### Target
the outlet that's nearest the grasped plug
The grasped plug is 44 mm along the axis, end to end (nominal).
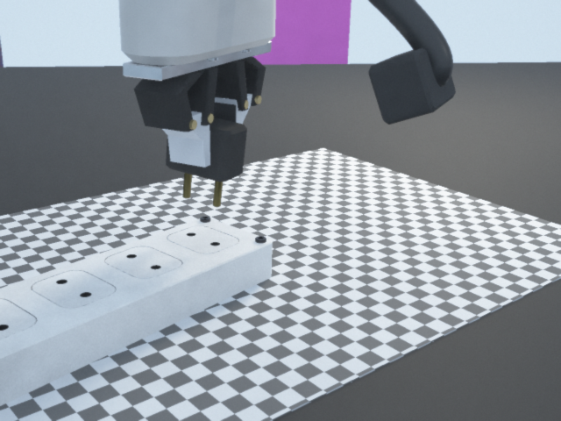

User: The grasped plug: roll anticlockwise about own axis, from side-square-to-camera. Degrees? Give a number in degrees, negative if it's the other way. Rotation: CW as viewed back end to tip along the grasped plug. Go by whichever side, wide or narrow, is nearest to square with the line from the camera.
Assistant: -30
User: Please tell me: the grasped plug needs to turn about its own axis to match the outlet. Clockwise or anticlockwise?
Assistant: clockwise
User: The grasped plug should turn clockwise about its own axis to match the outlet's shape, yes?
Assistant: yes
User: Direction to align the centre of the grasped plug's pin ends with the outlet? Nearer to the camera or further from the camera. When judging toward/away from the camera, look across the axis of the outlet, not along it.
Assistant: nearer
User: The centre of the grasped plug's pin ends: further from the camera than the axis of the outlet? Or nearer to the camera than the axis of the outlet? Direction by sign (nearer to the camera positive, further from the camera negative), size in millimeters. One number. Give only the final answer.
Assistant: -4
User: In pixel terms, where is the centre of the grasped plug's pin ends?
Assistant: (201, 201)
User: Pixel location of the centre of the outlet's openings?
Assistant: (203, 239)
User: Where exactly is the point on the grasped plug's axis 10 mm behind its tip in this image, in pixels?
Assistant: (202, 184)
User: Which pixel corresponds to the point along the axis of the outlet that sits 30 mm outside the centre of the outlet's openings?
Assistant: (202, 186)
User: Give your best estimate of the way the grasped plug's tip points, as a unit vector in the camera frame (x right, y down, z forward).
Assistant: [-0.12, 0.93, 0.34]
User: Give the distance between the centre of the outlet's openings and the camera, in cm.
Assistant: 39.4 cm
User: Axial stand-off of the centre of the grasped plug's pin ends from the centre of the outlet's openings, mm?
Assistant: 20 mm
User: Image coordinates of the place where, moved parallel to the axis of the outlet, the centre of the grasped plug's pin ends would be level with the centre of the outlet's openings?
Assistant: (201, 236)
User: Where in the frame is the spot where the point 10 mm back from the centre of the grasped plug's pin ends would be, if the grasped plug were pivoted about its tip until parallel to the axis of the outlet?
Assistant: (201, 184)
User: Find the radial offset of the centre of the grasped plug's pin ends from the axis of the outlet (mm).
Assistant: 4
